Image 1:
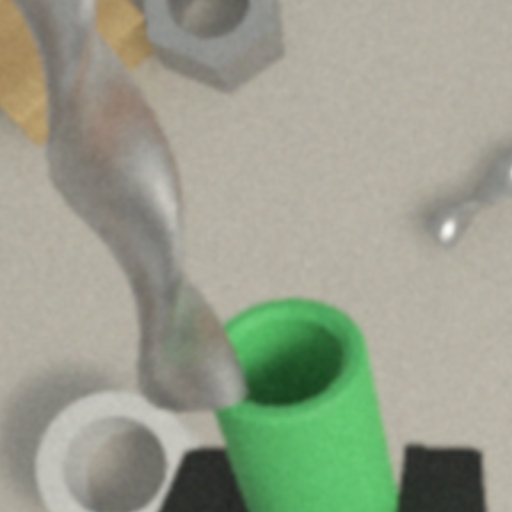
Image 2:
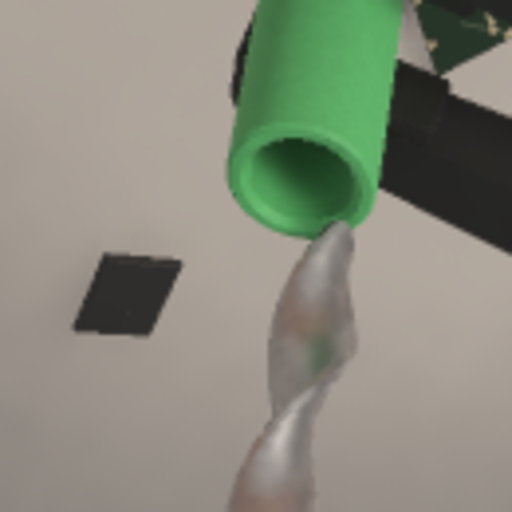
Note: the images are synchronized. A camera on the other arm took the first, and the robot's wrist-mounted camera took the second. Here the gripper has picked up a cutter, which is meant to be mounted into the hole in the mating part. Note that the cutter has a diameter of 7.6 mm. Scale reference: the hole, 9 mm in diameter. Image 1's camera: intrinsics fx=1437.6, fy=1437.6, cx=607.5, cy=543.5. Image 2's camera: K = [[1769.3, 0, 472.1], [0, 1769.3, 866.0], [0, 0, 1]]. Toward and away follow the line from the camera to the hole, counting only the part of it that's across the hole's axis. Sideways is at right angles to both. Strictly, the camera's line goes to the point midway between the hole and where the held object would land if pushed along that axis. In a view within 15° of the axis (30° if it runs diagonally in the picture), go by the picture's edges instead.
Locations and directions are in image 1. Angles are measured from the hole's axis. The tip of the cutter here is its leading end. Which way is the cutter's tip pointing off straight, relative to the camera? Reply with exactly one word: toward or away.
toward
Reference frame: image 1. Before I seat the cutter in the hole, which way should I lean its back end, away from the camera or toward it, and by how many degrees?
Toward the camera, by 3.1 degrees.
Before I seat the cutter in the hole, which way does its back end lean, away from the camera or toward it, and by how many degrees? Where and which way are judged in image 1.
Away from the camera, by 3.1 degrees.
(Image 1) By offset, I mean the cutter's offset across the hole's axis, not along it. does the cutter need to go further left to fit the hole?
no
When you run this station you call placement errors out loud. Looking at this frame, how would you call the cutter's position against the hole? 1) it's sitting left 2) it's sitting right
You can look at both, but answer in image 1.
1
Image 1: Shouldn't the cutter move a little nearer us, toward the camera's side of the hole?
No
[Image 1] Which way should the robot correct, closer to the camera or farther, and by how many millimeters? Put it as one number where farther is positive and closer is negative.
+2 mm
